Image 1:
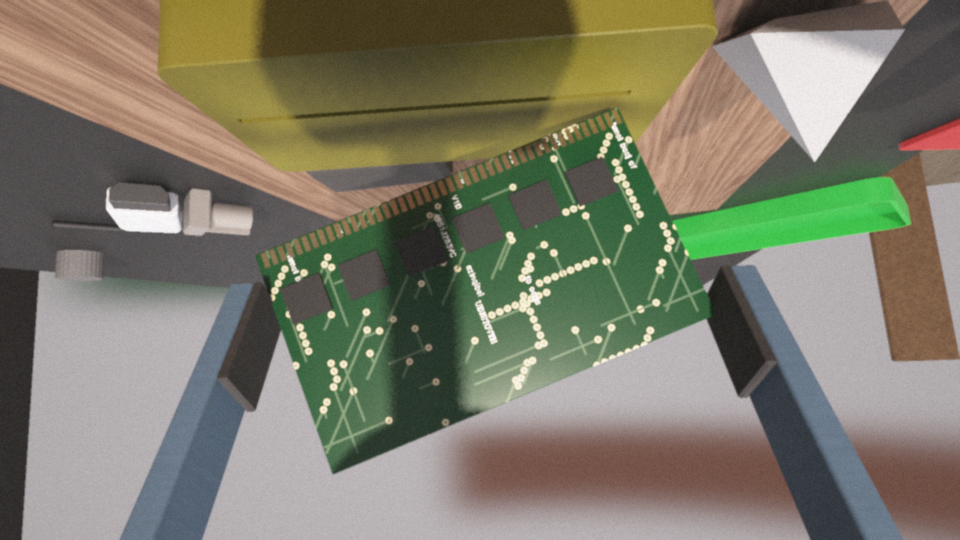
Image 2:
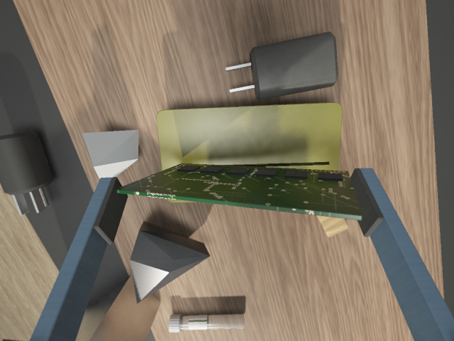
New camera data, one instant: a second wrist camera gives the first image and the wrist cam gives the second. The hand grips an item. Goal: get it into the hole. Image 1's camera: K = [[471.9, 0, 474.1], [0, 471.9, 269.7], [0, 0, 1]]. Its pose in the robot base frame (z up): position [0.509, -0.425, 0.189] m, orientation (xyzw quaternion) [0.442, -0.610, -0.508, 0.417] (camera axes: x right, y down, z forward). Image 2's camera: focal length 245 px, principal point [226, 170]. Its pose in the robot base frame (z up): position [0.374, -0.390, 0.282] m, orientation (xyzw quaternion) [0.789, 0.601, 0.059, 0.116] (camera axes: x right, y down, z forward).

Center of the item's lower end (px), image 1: [437, 181]
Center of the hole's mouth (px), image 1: [432, 107]
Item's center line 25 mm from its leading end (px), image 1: [478, 279]
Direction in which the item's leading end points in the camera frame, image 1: [-0.38, -0.92, 0.12]
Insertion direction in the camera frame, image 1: [-0.06, -0.99, 0.14]
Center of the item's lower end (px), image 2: [254, 167]
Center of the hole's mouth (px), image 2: [252, 165]
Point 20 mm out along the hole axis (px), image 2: [255, 174]
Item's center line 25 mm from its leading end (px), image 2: [239, 180]
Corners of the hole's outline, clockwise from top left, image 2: [182, 166], [326, 161], [326, 164], [182, 169]
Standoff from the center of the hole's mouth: 17 mm
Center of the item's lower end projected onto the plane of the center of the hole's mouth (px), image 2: [252, 161]
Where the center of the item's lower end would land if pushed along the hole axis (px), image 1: [434, 112]
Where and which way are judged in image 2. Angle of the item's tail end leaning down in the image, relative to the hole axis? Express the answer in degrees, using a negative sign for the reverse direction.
0
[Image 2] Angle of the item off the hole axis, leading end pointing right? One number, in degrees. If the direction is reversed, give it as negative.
19
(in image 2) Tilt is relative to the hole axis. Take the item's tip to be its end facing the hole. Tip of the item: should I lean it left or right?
Left.
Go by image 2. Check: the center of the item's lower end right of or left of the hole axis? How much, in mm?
0 mm
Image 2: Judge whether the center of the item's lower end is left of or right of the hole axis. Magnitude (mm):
0 mm
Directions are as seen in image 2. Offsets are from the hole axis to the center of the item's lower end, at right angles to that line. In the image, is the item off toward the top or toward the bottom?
Top
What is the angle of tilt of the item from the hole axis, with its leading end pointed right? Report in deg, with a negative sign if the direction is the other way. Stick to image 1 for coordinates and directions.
-19
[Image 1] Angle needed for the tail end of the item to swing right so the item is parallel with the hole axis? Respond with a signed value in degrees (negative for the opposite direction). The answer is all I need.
-19
